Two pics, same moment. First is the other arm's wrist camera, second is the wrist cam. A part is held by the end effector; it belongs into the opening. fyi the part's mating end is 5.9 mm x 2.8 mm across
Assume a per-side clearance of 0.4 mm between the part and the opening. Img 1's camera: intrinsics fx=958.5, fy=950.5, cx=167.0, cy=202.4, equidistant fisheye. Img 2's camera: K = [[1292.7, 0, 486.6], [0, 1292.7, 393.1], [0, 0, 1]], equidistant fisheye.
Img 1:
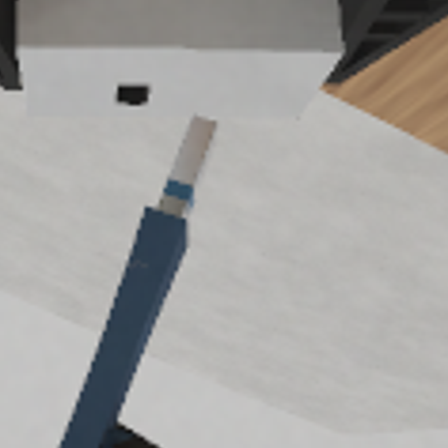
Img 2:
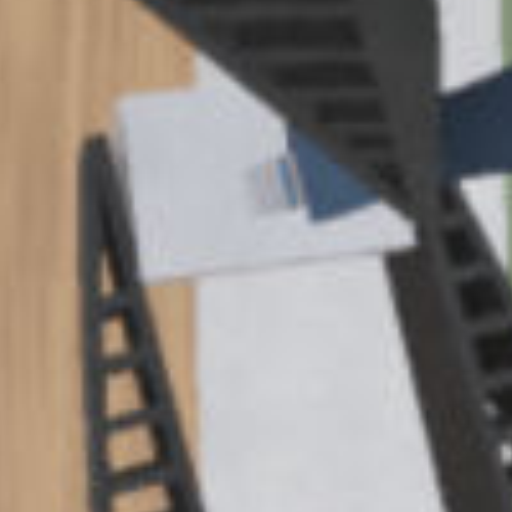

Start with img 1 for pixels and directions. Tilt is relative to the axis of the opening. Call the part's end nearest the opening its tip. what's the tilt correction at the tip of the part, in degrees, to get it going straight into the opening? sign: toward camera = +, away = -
+3°

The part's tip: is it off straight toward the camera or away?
Away, by 3°.

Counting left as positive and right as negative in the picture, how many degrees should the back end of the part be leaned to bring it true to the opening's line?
-21°

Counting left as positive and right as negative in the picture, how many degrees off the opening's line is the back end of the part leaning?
21°

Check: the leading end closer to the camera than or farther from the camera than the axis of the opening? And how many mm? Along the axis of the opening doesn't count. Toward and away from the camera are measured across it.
closer, 4.9 mm
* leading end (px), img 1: [205, 127]
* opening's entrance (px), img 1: [132, 94]
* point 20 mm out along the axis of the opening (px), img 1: [134, 269]
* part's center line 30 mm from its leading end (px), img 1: [104, 394]
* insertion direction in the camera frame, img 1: [-0.02, -0.97, 0.23]
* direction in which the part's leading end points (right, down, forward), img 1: [0.34, -0.90, 0.26]
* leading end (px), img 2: [257, 191]
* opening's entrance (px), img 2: [302, 144]
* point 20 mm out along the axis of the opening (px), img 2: [345, 113]
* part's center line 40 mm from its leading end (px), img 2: [498, 125]
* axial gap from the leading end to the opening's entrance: 5.7 mm
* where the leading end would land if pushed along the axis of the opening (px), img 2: [248, 198]
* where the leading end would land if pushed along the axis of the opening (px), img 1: [203, 77]
